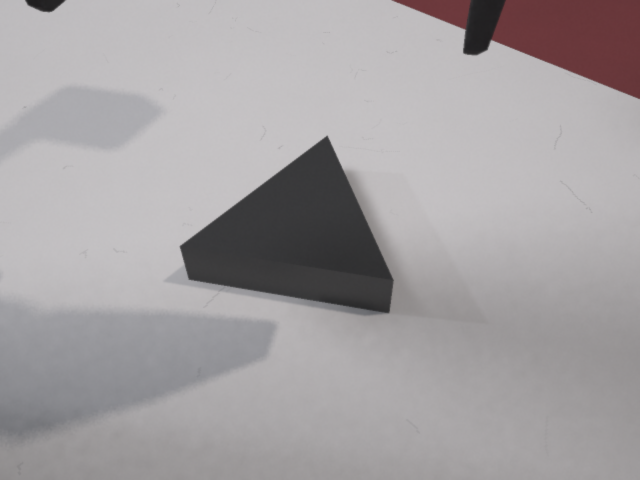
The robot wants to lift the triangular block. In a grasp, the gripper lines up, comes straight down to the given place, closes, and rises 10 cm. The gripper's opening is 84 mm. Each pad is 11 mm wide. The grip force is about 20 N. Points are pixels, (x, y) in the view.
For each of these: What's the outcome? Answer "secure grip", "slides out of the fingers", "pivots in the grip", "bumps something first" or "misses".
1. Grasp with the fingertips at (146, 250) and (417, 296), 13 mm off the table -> secure grip
